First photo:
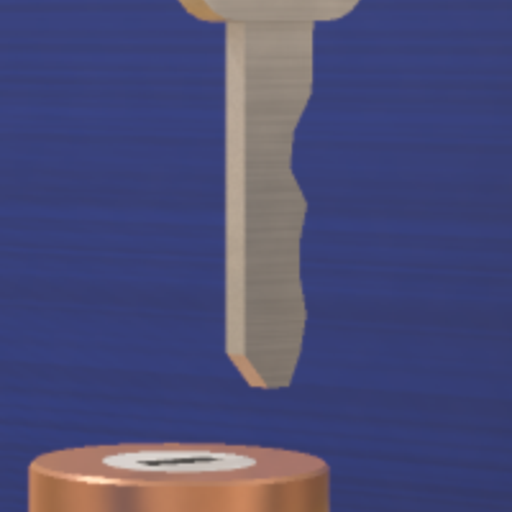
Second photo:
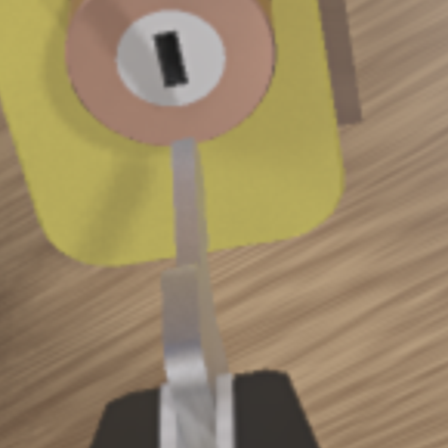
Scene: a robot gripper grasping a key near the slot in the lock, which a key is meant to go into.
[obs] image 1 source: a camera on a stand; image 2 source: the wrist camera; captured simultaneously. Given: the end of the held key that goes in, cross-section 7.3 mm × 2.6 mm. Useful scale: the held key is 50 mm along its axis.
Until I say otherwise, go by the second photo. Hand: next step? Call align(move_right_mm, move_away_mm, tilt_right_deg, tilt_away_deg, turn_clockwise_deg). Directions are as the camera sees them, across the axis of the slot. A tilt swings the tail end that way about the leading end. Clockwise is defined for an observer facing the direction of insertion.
align(-2.0, -9.3, -1, 0, 2)
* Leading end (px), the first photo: (269, 386)
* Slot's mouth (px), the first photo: (179, 461)
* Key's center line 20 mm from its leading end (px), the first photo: (269, 158)
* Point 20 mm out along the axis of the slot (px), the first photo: (181, 231)
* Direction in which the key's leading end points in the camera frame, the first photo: [0.01, 0.99, 0.13]
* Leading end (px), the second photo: (187, 150)
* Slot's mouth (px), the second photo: (170, 59)
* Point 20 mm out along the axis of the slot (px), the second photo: (170, 150)
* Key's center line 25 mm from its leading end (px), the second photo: (195, 276)
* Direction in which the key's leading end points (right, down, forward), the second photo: [-0.03, -0.61, 0.79]
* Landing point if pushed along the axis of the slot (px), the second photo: (187, 123)
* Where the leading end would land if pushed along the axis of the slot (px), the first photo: (268, 454)
